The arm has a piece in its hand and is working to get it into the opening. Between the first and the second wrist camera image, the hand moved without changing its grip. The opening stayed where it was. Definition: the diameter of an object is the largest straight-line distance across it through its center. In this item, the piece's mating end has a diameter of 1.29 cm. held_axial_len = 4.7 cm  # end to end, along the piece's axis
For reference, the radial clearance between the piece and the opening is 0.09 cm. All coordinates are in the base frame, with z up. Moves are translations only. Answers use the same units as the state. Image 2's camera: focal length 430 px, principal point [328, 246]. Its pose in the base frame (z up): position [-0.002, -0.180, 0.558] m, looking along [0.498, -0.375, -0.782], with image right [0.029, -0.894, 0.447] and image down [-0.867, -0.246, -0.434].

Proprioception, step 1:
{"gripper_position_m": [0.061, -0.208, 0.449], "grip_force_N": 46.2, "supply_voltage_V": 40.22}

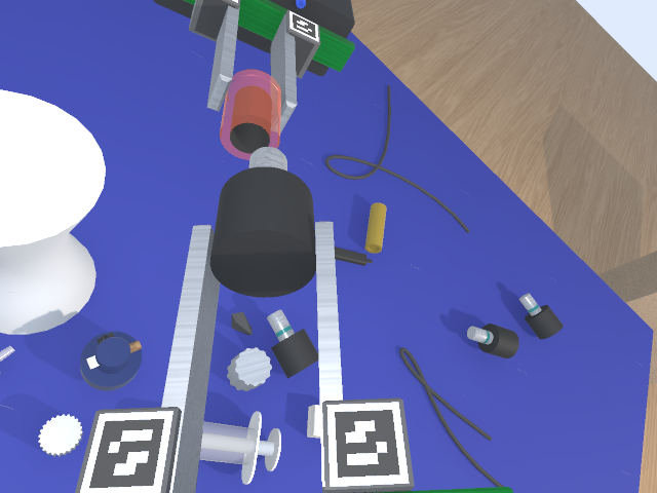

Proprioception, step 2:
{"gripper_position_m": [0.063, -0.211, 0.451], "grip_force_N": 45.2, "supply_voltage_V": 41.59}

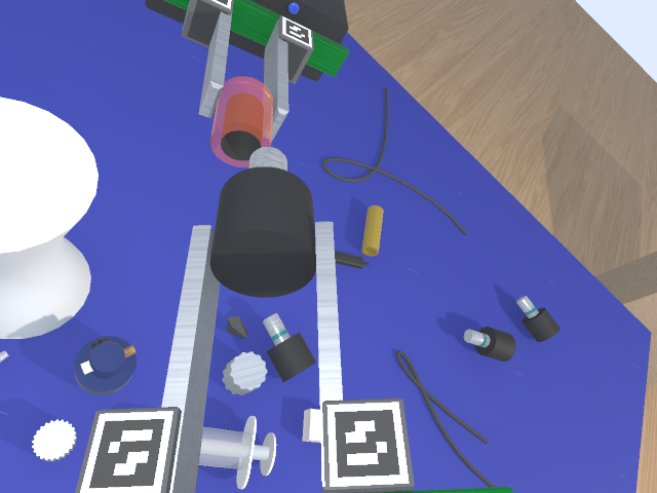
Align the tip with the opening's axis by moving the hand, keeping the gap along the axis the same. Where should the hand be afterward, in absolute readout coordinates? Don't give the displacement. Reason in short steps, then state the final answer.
Now at [0.063, -0.211, 0.451]
Move by [-0.001, 0.008, -0.008]
x: 0.063 - 0.001 = 0.062
y: -0.211 + 0.008 = -0.203
z: 0.451 - 0.008 = 0.443
Answer: [0.062, -0.203, 0.443]
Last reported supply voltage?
41.59 V
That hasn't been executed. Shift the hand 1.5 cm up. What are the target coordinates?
[0.063, -0.211, 0.466]
